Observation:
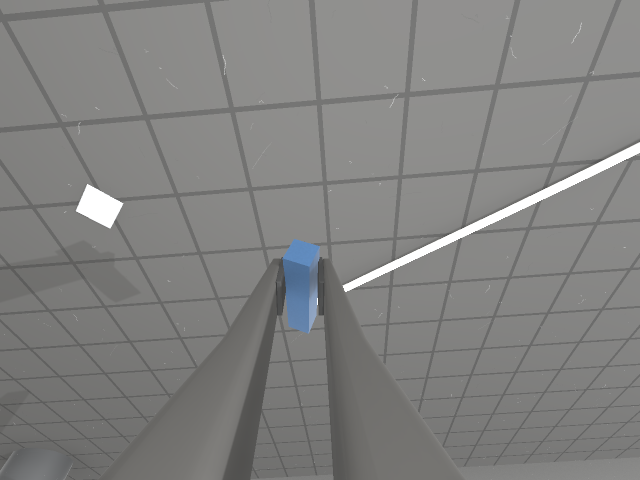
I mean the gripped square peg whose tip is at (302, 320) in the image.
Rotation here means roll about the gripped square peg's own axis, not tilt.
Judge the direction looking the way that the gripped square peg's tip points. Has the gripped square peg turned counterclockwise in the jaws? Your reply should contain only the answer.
no
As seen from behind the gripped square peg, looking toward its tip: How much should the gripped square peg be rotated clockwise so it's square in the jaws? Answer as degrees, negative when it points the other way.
-21.1
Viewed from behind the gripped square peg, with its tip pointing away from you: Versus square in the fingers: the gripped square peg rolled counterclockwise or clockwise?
clockwise
